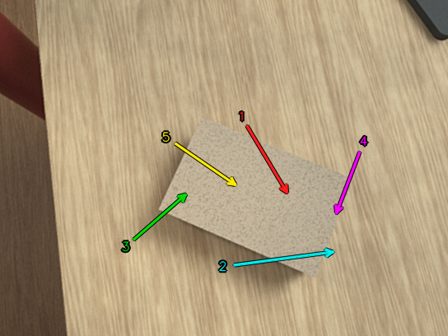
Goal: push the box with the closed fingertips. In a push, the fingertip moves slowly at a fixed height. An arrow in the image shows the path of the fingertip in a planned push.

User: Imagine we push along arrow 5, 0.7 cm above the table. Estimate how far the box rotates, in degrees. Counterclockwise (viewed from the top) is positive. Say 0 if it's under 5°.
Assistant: 0

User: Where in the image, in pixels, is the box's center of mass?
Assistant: [255, 197]

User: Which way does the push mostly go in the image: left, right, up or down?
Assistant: right

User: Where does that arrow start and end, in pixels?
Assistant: From [175, 143] to [235, 184]
